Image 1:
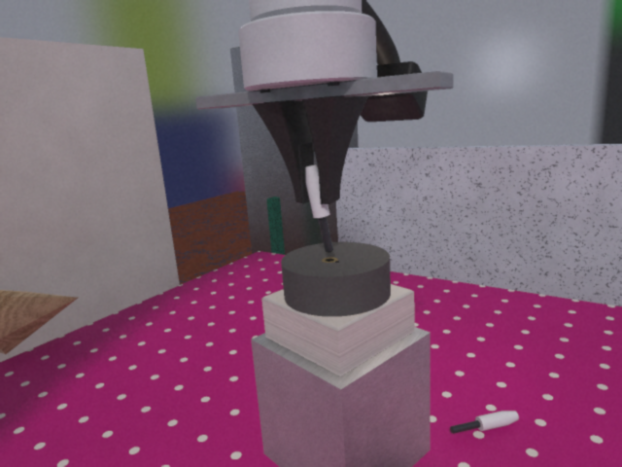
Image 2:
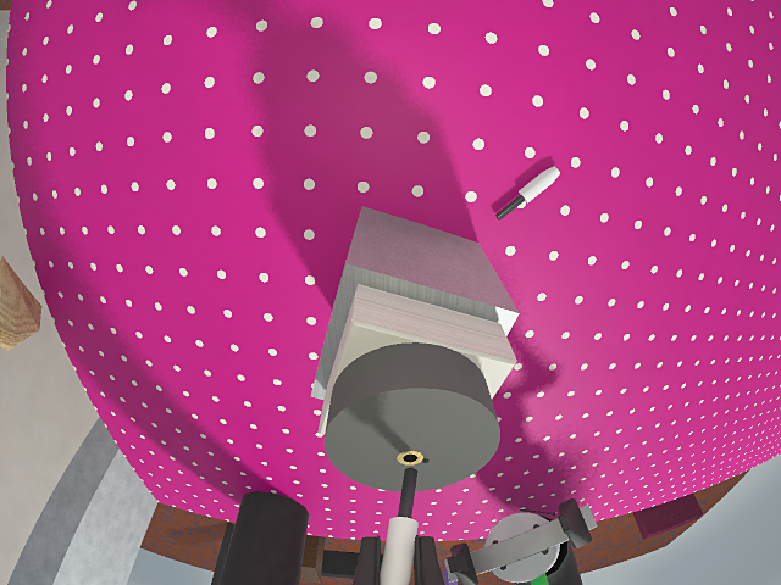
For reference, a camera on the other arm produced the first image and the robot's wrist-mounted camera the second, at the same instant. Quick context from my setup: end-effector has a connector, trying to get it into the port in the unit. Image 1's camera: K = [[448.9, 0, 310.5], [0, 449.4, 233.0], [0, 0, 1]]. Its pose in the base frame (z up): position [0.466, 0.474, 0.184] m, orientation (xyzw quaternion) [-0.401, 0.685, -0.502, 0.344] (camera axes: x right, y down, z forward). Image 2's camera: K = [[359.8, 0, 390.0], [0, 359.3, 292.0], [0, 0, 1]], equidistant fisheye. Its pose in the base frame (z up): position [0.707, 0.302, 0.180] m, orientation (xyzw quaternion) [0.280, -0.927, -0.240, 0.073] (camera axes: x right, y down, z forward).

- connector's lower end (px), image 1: (329,251)
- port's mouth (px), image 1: (329,260)
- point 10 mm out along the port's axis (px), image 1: (328,240)
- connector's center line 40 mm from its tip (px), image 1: (311,170)
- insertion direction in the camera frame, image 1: [0.07, 0.96, 0.26]
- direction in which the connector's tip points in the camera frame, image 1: [0.21, 0.95, 0.21]
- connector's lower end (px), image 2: (411,469)
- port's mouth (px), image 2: (410,458)
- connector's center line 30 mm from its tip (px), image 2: (397,561)
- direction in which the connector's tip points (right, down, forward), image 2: [0.15, -0.51, 0.84]
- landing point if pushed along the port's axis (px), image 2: (410,458)
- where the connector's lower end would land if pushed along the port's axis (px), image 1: (330,260)

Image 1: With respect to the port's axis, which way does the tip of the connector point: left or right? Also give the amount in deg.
right, 8.5 deg

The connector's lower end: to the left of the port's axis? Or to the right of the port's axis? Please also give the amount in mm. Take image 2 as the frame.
right, 0.2 mm
